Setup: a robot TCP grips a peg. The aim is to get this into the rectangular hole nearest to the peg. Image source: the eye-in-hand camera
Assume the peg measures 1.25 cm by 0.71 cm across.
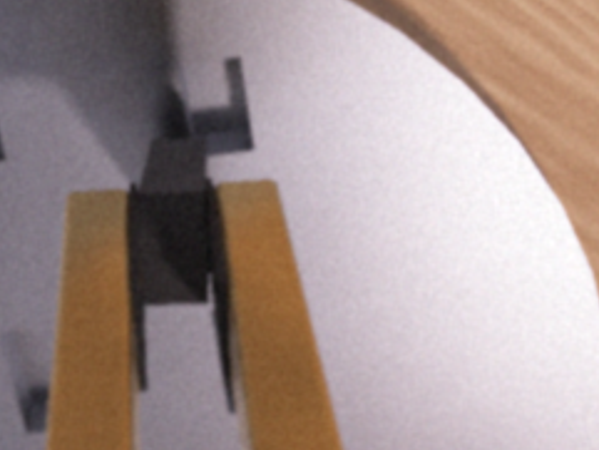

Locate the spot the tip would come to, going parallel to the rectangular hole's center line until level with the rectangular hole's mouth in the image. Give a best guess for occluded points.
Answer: [181, 170]
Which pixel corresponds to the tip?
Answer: [180, 185]
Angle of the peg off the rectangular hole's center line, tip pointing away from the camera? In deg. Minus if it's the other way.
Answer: 15
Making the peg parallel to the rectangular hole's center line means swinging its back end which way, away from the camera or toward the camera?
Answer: Away
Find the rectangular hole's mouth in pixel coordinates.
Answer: [216, 108]
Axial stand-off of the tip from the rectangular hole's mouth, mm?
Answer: 4.2 mm
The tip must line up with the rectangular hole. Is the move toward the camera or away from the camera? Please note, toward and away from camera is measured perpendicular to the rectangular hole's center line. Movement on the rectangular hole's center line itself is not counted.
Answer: Toward
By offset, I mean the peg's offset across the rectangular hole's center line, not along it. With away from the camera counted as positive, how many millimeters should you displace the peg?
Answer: -9.4 mm
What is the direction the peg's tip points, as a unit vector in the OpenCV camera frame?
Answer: [0.08, -0.22, 0.97]
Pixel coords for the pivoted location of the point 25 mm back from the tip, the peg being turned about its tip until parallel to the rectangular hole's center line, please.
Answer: [172, 291]
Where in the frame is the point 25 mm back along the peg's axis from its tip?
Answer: [174, 237]
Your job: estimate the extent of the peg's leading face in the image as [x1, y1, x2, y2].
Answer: [151, 137, 209, 232]
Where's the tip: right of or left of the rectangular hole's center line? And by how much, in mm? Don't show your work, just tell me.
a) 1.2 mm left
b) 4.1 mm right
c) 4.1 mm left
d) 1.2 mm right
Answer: c
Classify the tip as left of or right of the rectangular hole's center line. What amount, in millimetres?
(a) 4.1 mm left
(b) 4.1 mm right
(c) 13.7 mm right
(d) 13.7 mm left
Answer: a
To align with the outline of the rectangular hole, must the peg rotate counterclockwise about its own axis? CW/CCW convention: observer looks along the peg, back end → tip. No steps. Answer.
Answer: Yes
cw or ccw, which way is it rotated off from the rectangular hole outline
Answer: cw
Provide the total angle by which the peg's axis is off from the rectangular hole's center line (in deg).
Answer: 15°
